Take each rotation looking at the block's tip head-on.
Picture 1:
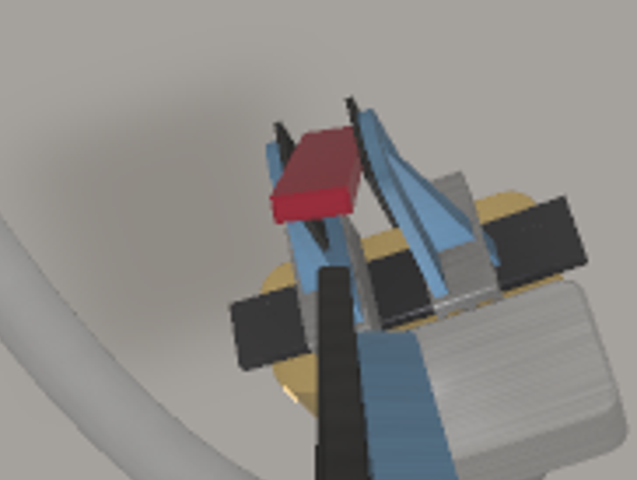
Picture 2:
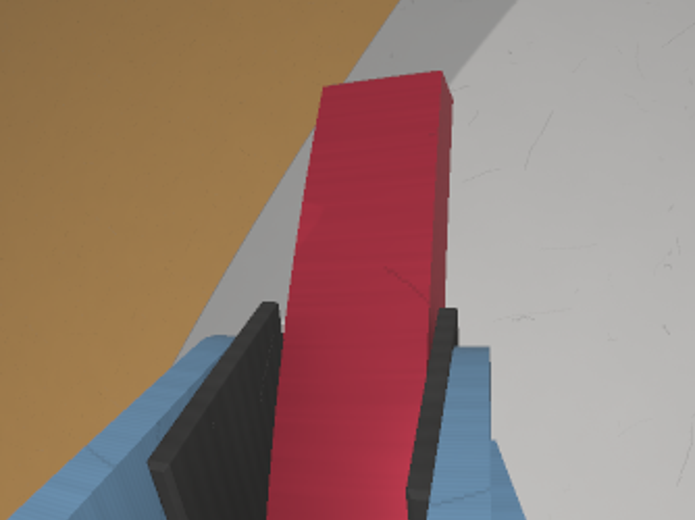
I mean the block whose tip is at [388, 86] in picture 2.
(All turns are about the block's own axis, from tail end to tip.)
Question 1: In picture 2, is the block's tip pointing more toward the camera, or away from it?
Away
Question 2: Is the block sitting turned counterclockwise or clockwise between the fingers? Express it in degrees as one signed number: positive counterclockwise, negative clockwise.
-11
